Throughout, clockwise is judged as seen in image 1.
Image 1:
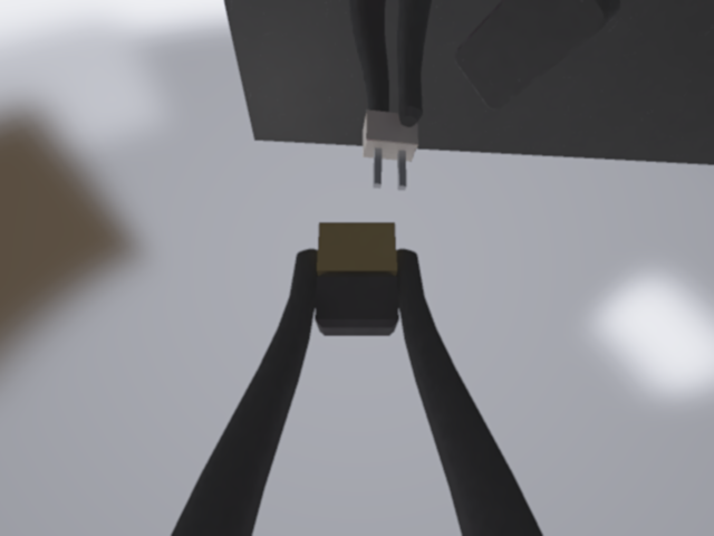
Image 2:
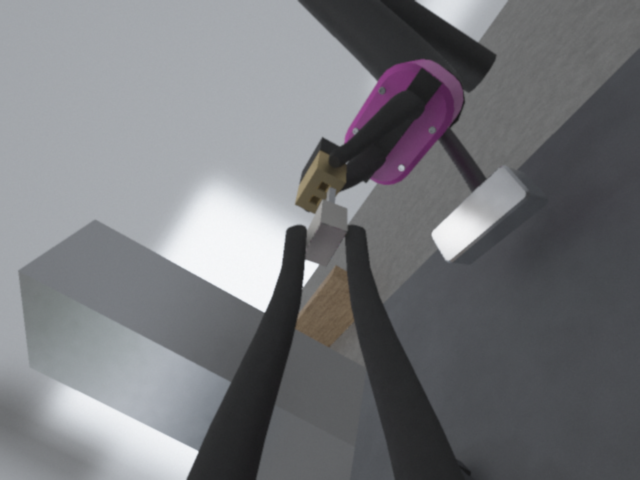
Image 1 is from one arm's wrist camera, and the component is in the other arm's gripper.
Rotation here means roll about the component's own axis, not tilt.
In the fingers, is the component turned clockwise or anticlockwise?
Anticlockwise
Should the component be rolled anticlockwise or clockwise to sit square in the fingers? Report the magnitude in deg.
Clockwise, 23 deg
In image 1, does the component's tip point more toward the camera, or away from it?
Toward
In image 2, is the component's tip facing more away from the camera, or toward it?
Away
